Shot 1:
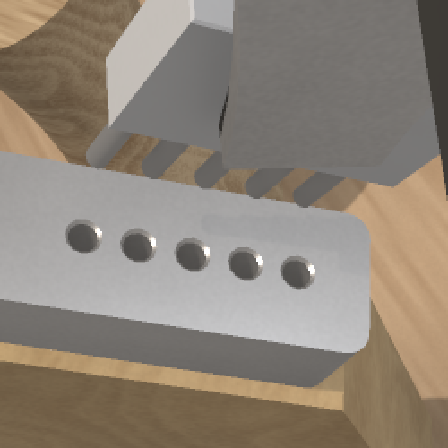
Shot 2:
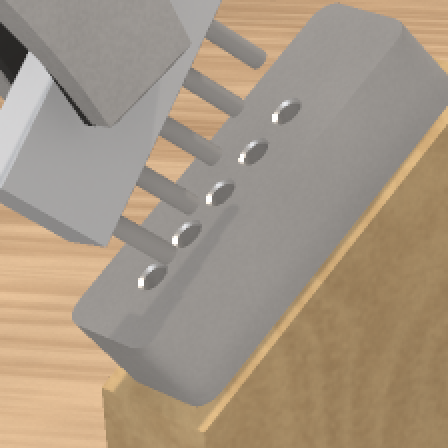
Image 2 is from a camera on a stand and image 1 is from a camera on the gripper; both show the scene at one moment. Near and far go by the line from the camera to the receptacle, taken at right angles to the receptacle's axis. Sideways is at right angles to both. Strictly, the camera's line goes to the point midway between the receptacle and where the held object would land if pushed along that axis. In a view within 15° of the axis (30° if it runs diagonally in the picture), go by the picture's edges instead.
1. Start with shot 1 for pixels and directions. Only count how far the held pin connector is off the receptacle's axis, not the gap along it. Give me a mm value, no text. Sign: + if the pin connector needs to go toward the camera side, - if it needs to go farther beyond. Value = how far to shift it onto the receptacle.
5

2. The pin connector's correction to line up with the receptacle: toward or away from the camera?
Toward

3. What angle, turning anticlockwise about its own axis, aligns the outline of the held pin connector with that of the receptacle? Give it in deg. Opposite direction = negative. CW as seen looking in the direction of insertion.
-7

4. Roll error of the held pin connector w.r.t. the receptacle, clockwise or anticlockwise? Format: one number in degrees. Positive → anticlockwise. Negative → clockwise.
7
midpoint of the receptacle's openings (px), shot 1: [192, 254]
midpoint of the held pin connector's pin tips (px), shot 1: [204, 178]
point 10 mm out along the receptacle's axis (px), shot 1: [214, 219]
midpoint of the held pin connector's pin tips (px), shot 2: [214, 156]
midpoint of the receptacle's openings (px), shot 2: [220, 192]
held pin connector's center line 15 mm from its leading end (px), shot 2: [139, 111]
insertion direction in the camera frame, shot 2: [0.45, 0.65, 0.61]
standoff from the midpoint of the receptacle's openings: 9 mm
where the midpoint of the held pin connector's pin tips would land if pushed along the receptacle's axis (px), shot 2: [250, 193]
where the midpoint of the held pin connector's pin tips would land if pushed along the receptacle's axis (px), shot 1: [185, 212]
